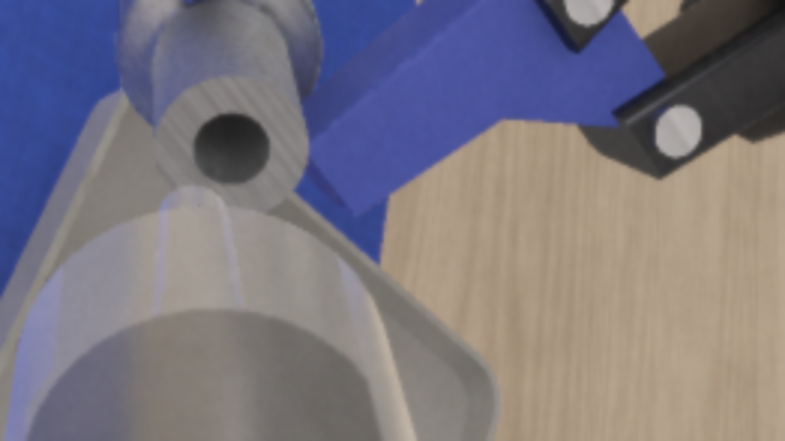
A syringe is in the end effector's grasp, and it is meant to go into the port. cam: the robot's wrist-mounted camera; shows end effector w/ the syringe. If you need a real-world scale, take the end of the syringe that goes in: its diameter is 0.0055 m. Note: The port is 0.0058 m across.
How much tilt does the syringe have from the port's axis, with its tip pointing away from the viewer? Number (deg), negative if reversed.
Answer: 1

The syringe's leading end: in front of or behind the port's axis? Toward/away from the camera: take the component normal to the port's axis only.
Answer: In front
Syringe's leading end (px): x=193, y=216
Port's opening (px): x=231, y=149
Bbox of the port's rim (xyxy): [192, 112, 270, 185]
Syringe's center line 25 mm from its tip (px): x=206, y=413
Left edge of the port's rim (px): x=192, y=152
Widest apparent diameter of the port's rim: 78 px
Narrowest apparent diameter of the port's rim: 72 px
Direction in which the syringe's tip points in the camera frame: [-0.08, -0.36, 0.93]
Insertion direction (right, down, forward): [-0.08, -0.37, 0.92]

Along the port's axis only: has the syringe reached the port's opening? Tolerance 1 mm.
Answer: No
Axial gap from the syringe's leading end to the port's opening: 18.2 mm
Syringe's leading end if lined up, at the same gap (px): x=244, y=252
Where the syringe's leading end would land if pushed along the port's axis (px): x=186, y=117
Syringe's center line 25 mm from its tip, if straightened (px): x=206, y=417
